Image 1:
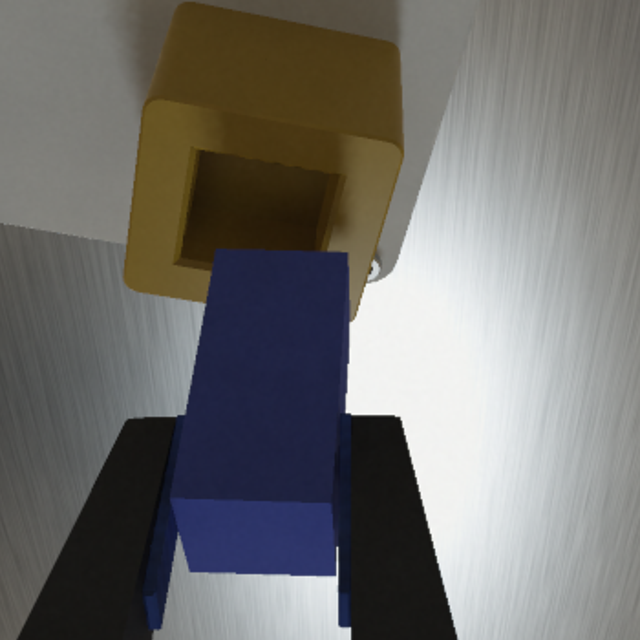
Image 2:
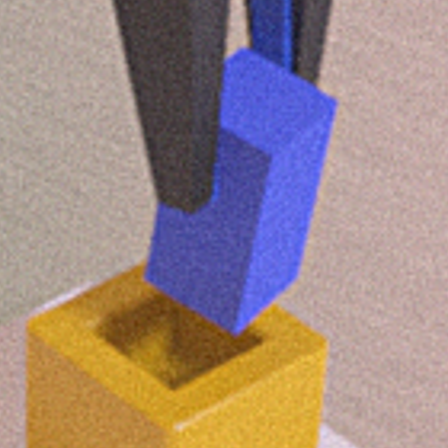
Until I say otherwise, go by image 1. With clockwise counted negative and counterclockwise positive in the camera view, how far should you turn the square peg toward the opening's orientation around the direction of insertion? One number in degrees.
-13°

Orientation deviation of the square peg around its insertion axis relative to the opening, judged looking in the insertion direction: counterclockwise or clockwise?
counterclockwise

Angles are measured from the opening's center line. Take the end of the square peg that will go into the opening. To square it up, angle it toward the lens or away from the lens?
Away from the lens

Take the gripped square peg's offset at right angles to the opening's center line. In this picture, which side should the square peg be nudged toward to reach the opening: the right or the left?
It should be nudged toward the left.

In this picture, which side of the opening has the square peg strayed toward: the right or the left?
It has strayed toward the right.

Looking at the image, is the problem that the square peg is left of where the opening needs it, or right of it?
It's right of it.

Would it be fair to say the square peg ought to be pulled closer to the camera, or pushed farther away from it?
pulled
